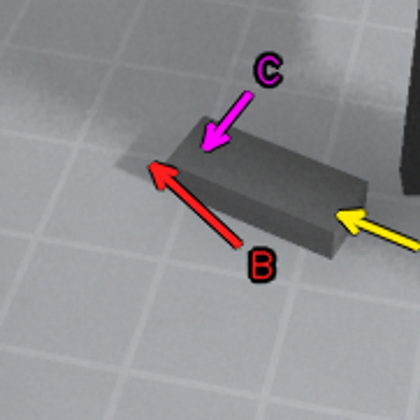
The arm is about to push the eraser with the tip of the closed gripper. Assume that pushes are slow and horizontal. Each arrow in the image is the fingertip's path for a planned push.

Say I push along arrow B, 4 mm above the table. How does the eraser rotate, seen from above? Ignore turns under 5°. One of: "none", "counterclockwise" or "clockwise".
clockwise
